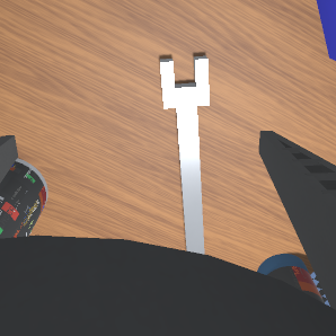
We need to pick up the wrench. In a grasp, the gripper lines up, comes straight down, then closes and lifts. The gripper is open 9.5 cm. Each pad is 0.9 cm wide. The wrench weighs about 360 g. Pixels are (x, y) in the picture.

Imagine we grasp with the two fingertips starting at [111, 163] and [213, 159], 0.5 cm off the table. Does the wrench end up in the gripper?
Yes
